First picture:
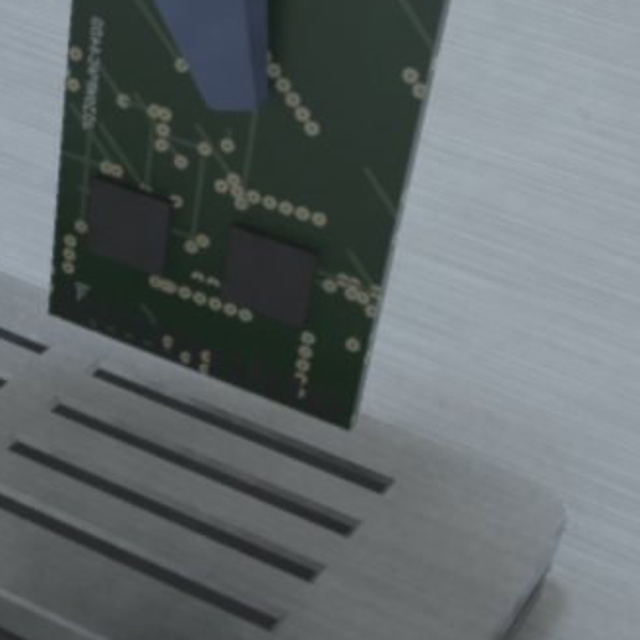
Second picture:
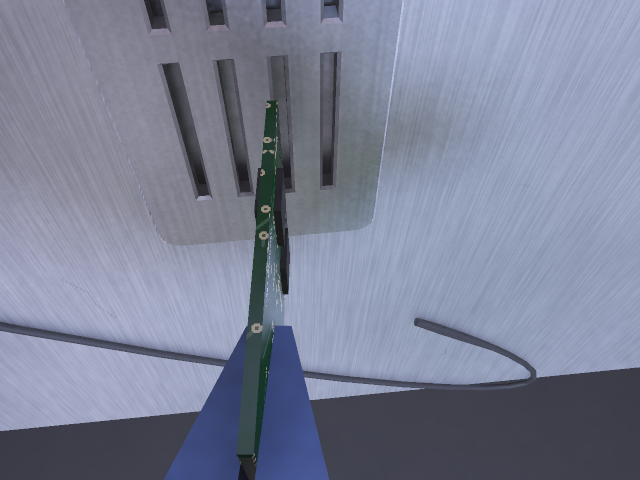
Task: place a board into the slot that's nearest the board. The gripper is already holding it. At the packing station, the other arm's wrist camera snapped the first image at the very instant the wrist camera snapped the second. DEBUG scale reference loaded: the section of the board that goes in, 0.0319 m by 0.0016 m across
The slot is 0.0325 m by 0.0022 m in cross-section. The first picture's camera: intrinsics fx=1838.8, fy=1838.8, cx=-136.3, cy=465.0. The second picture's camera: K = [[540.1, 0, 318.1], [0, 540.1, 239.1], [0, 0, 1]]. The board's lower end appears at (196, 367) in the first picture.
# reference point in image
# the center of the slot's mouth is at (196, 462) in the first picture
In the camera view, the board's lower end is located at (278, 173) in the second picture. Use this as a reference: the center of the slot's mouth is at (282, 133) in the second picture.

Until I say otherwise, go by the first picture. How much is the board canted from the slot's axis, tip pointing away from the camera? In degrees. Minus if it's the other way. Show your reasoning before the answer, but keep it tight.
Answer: If it were straight, the board would be seen about 58° from end-on
It's seen about 53° from end-on
Its back end leans 58 - 53 = 5° nearer to the camera, so its tip points further from the camera
So: 5
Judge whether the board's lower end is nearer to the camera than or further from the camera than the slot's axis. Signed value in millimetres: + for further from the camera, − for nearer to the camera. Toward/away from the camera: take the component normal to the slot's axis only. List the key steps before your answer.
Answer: The first picture: tip at (196, 367), slot at (196, 462)
The second picture: tip at (278, 173), slot at (282, 133)
Let g be the gap along the axis, d the offset away from the first picture's camera, and s the offset to the right in the first picture
s ≈ -1.9 mm
In the first picture it looks 8.8 mm out along the axis: 0.82 g + 0.57 d = 8.8
In the second picture it looks -1.4 mm across the axis (right is positive): 0.95 d + 0.32 s = -1.4
Solving: g = 11.3 mm, d = -0.8 mm
So: -0.8
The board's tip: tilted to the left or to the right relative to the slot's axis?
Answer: Right
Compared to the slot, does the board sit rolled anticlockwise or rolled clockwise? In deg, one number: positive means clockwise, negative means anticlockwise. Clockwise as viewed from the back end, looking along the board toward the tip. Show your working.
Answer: Across its tip, its midline runs from (51, 311) to (352, 428)
Matched to the slot, that would run from (51, 311) to (352, 428)
So it's rolled about 0°
So: 0
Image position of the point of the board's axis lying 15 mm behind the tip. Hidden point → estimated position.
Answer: (215, 236)
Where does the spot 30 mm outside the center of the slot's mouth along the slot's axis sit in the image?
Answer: (254, 192)
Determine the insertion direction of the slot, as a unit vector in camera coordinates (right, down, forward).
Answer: [-0.07, 0.80, 0.59]
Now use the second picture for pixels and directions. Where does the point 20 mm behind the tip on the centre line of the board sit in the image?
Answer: (272, 272)
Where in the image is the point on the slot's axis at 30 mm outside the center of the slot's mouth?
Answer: (297, 270)
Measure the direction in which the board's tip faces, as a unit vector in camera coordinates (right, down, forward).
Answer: [0.00, -0.81, 0.59]
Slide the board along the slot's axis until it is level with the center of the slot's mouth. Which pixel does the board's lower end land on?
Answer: (274, 128)
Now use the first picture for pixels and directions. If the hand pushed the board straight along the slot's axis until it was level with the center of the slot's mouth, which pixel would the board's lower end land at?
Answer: (176, 463)
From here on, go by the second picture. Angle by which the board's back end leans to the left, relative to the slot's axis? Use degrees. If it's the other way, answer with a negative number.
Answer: 6
